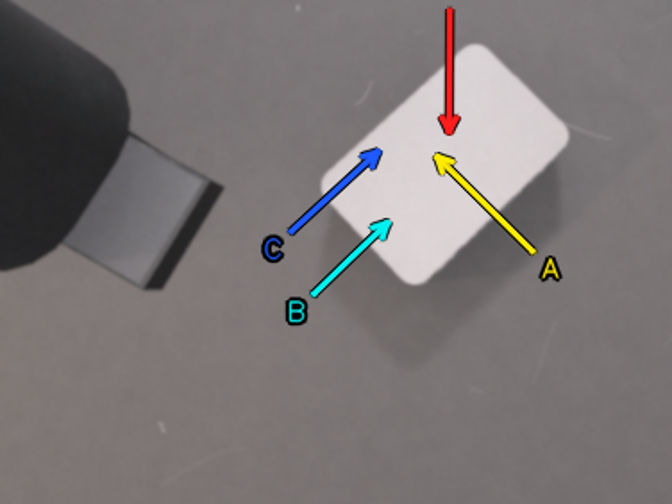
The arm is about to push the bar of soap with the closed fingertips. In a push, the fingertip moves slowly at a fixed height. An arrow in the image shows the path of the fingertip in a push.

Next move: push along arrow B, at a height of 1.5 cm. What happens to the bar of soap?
It slides along with almost no turn.
